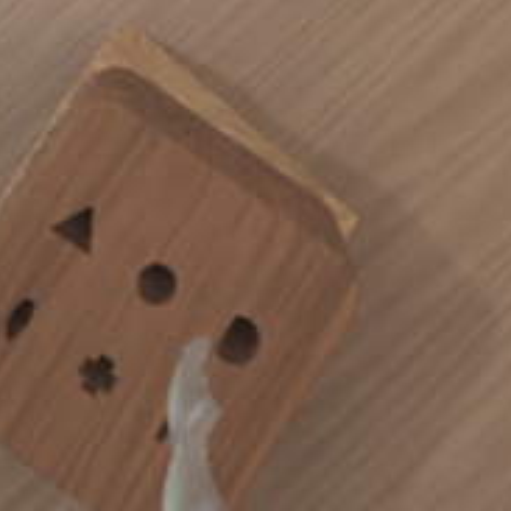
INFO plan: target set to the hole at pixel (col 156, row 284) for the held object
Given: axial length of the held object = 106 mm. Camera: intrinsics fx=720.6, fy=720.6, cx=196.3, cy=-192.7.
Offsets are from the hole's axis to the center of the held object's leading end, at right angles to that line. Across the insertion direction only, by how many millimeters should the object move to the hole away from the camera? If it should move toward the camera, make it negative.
+17.9 mm
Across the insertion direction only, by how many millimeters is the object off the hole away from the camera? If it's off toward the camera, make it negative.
-17.9 mm
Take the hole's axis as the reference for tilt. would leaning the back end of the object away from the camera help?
yes
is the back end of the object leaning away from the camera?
no
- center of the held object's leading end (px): (193, 354)
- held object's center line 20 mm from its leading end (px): (193, 410)
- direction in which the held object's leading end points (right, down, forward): [-0.01, 0.19, 0.98]
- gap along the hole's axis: 58.4 mm
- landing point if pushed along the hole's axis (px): (193, 225)
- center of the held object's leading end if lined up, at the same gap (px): (143, 435)
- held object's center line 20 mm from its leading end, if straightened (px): (193, 422)
